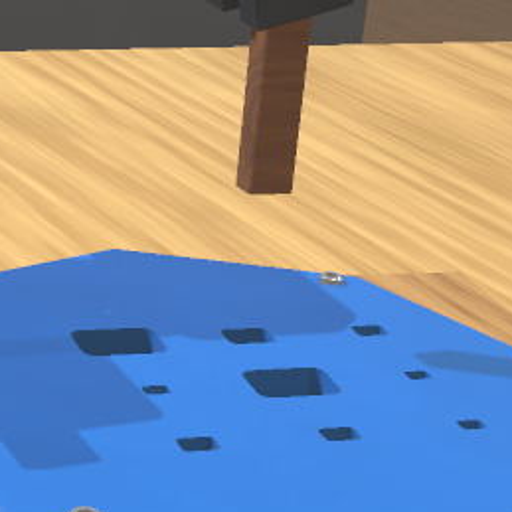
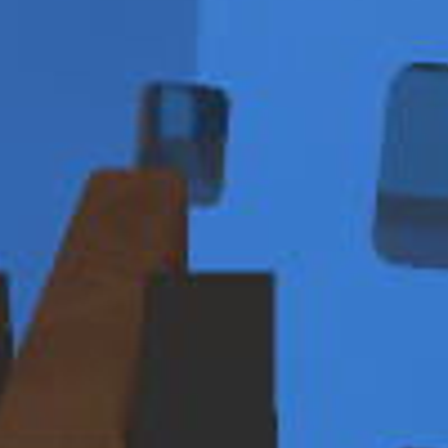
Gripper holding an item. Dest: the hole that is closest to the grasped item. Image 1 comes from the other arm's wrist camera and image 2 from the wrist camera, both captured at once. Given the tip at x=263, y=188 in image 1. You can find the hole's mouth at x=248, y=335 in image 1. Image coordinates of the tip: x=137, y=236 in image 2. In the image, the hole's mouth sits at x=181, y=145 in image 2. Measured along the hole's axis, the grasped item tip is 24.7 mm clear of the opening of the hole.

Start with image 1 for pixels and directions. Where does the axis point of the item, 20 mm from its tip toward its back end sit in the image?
x=277, y=62

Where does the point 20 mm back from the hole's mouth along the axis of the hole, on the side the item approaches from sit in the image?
x=261, y=220

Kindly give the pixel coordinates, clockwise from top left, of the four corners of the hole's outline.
x=218, y=329, x=264, y=327, x=278, y=342, x=231, y=344

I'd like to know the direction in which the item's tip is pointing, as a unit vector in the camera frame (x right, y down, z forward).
[-0.12, 0.87, 0.49]

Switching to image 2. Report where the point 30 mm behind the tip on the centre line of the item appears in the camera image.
x=85, y=413

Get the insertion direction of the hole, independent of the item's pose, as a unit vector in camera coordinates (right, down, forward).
[0.00, -0.36, 0.93]

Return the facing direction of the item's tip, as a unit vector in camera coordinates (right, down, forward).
[0.02, -0.36, 0.93]

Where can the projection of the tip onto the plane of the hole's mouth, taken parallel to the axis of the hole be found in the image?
x=157, y=136

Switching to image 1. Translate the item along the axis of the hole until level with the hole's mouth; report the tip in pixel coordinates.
x=247, y=331

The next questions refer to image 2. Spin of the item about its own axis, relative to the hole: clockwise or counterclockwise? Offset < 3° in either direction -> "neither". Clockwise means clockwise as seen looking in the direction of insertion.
counterclockwise

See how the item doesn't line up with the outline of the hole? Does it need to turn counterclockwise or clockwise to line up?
clockwise

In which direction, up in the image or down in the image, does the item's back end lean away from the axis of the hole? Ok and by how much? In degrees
0°

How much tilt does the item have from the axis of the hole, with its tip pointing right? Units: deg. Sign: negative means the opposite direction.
1

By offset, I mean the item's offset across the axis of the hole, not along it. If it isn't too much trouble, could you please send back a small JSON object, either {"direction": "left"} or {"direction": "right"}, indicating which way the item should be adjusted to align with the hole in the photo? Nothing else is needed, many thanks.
{"direction": "right"}

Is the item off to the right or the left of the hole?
It's off to the left.

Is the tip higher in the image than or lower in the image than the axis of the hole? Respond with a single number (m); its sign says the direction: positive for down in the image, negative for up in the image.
-0.0006

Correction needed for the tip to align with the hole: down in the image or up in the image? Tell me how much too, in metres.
down, 0.0006 m
